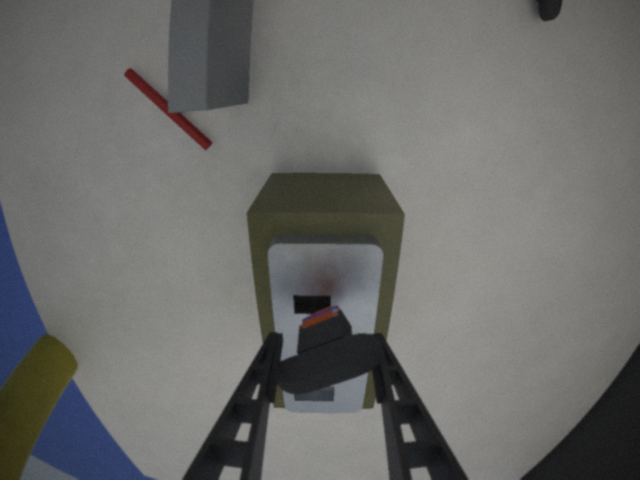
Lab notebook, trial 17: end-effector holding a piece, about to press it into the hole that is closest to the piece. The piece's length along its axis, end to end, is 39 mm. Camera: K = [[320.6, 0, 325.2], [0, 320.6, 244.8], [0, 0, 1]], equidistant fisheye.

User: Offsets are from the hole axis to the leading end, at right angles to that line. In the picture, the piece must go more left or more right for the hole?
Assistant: More left
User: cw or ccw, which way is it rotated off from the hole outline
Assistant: ccw
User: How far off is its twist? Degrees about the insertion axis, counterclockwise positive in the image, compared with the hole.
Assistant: +28.2
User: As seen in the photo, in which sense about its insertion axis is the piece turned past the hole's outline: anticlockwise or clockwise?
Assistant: anticlockwise
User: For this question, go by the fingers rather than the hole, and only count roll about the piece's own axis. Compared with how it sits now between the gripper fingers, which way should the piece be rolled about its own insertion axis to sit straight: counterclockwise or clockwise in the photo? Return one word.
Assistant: clockwise
